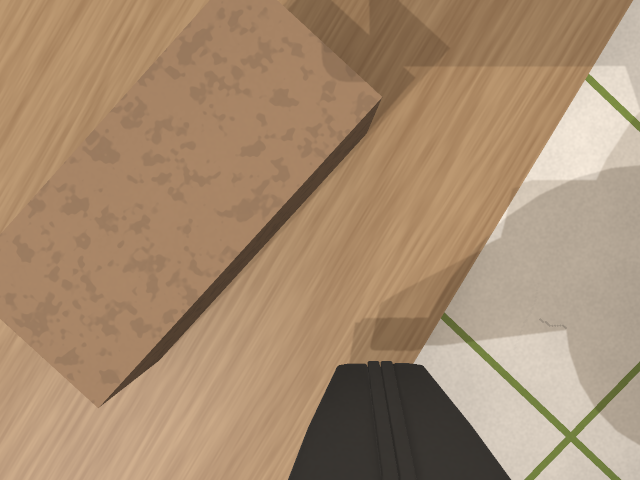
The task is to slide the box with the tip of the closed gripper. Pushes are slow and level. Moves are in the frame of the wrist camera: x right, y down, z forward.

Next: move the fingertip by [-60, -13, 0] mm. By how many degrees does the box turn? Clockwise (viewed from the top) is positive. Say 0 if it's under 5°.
31

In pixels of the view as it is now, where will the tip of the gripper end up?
[63, 308]

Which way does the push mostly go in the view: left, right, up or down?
left
